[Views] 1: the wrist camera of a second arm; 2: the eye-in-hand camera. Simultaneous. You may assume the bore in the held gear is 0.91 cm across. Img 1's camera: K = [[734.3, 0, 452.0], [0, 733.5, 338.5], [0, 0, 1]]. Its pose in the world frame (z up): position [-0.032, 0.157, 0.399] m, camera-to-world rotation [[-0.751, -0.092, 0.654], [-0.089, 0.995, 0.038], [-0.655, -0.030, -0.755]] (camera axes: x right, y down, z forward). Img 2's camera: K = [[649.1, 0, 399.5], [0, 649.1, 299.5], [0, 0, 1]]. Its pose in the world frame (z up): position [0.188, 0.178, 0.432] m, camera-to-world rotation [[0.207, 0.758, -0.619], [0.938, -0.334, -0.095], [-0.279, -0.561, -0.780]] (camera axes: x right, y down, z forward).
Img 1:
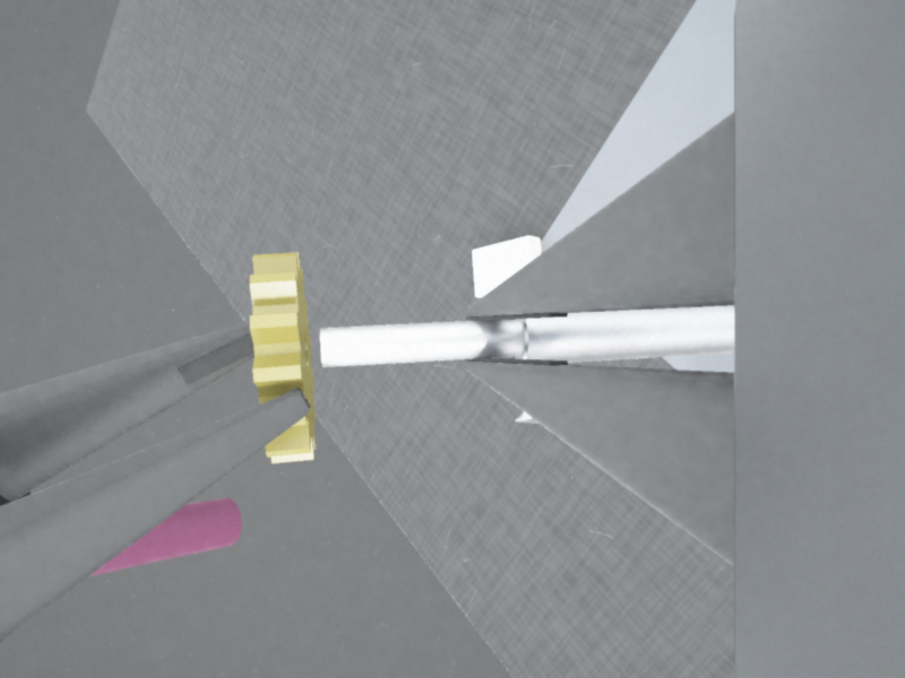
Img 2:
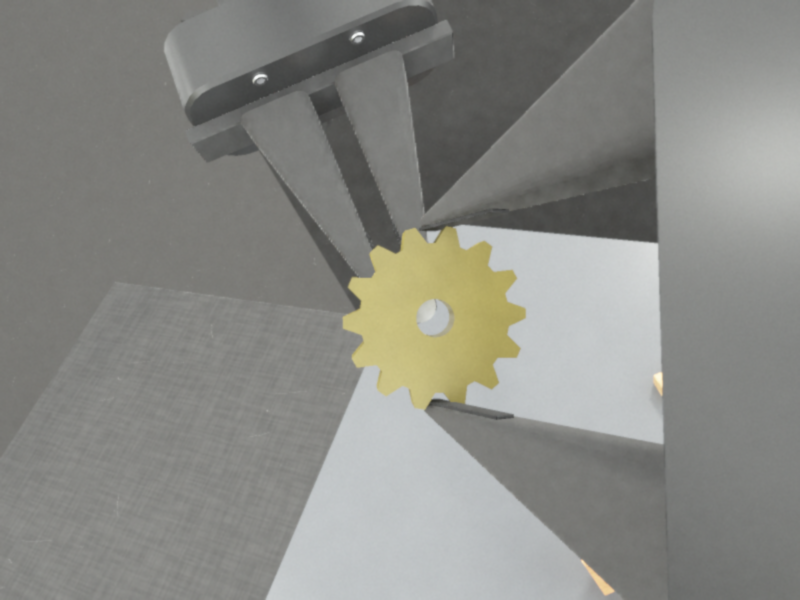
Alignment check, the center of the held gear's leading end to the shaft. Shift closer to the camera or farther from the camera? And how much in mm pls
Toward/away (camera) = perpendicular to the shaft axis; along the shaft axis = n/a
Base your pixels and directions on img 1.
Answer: closer, 3 mm
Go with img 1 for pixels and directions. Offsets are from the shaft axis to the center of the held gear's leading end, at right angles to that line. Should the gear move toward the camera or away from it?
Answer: toward
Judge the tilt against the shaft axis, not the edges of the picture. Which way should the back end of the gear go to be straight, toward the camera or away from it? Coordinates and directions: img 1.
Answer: Toward the camera, by 2°.
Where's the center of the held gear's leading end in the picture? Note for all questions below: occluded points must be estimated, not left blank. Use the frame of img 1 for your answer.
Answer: (306, 354)
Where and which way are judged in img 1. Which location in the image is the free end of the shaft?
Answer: (321, 347)
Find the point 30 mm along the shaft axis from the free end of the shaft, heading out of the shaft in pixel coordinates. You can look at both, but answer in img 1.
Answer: (169, 355)
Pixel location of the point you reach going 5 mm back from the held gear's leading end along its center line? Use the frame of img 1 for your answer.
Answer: (282, 356)
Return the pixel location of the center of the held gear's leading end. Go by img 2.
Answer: (431, 316)
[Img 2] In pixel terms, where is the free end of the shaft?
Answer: (420, 306)
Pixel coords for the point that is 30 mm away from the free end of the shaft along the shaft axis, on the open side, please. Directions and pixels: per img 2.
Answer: (429, 306)
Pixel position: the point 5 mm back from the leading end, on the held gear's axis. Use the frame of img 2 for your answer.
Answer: (433, 317)
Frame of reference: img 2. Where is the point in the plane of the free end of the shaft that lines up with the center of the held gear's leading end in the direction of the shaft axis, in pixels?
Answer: (430, 316)
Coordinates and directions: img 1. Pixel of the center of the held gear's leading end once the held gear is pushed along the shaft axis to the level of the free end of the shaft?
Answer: (321, 354)
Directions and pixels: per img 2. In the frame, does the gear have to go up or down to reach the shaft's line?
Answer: It has to go up in the frame.
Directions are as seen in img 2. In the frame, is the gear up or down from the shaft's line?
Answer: It's down from the line in the frame.
